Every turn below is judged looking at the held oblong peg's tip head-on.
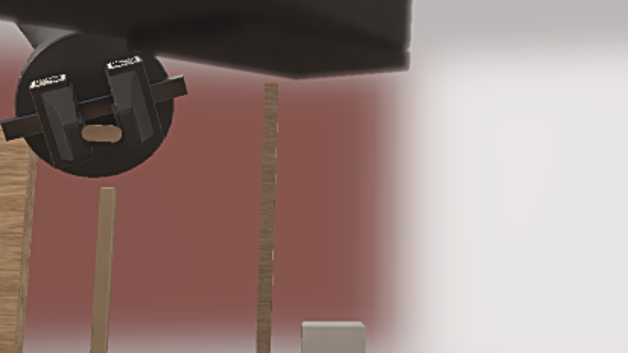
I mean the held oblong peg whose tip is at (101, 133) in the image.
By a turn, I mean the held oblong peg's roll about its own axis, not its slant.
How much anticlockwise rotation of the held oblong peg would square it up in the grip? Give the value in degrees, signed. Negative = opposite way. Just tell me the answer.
19
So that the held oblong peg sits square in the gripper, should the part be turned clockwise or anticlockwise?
anticlockwise
